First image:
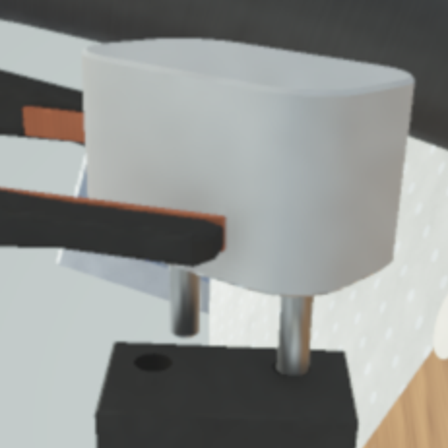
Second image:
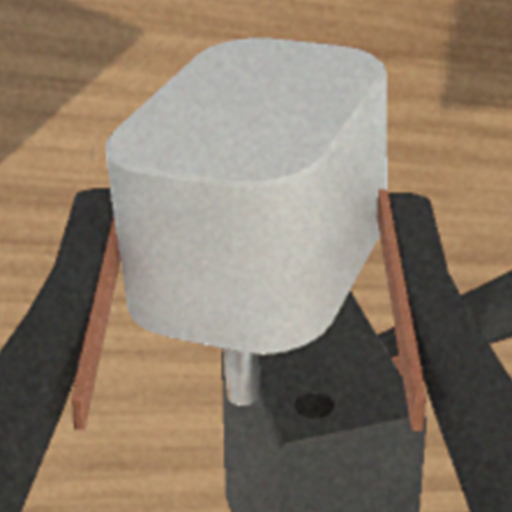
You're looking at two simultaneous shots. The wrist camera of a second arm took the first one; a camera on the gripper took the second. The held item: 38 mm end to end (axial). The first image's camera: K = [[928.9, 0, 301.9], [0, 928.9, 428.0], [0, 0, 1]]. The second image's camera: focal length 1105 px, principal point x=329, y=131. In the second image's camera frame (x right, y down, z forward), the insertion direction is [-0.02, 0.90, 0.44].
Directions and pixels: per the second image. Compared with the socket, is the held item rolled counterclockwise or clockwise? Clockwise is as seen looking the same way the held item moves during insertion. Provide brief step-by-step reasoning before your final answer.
Across its tip, its midline runs from x=257, y=349 to x=285, y=355
Matched to the socket, that would run from x=256, y=355 to x=285, y=348
So it's rolled about 37° clockwise
Answer: Clockwise
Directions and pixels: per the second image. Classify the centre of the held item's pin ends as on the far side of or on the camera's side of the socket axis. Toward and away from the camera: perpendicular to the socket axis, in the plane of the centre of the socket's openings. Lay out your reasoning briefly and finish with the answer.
The second image: tip at x=271, y=352, socket at x=293, y=360
The first image: tip at x=236, y=352, socket at x=222, y=365
Let g be the gap along the axis, d the offset away from the second image's camera, and s the offset to the right in the second image
s ≈ -3.1 mm
In the second image it looks 1.1 mm out along the axis: 0.79 g + 0.62 d + 0.01 s = 1.1
In the first image it looks 1.9 mm across the axis (right is positive): 0.96 d - 0.29 s = 1.9
Solving: g = 0.6 mm, d = 1.0 mm
Answer: Far side
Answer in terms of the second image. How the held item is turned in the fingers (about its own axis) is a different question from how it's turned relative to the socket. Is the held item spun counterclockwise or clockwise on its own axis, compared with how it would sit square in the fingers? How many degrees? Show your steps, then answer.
Across its tip, its midline runs from x=257, y=349 to x=285, y=355
Square in the fingers, that would run from x=256, y=353 to x=286, y=351
So it's rolled about 22° clockwise
Answer: Clockwise, 22 degrees
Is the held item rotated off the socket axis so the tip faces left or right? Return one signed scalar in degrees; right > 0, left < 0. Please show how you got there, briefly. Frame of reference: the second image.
Tip at x=271, y=352
30 mm back along its center line: x=257, y=161
If it were straight, that would be at x=270, y=158
The difference has a component of 12.9 px left
At about 7.97 px/mm, that's 12.9 / 7.97 = 1.6 mm
Its tail end leans asin(1.6 / 30) = 3° that way, so its tip points right
Answer: +3
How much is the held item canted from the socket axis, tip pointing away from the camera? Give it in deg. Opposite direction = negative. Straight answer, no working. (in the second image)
+1
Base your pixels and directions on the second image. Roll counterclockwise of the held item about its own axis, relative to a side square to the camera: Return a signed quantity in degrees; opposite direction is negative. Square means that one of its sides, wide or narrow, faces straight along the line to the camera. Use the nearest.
-24
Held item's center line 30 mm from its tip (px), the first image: x=244, y=132
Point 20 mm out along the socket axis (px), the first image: x=226, y=225
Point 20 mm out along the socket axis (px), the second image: x=294, y=236
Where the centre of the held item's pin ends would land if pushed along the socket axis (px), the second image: x=271, y=356
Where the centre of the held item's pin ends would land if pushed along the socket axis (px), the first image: x=236, y=356
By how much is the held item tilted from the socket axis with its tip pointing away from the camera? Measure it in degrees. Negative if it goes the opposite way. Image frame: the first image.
-3
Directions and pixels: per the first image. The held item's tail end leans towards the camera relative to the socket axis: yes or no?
No
